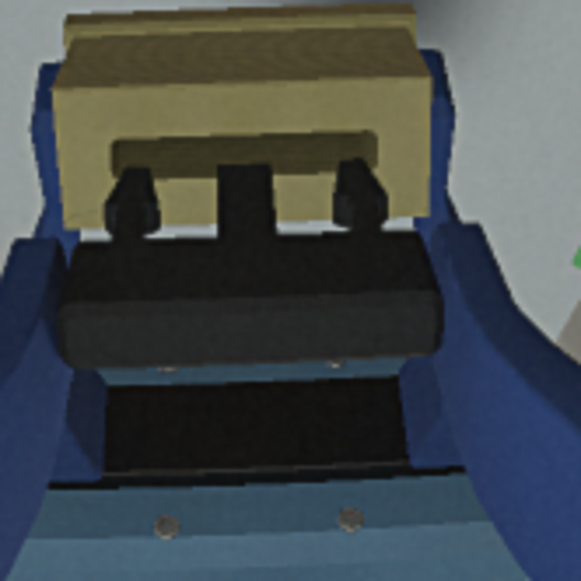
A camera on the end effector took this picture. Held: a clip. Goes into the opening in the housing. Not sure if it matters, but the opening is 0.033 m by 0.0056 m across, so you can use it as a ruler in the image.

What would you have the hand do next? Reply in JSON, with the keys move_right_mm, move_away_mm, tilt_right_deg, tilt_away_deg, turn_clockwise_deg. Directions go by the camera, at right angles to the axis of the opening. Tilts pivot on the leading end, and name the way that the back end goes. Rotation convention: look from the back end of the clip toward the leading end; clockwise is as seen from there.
{"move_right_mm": 0.0, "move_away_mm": 0.0, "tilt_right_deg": 0, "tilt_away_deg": 0, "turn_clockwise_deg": 0}
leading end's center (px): [245, 178]
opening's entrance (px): [244, 155]
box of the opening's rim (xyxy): [108, 129, 378, 181]
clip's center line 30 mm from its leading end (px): [249, 301]
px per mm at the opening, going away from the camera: 7.6
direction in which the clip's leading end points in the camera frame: [-0.05, -0.37, 0.93]
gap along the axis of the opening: 7.1 mm
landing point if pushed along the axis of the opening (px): [244, 155]
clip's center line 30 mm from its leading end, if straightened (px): [249, 301]
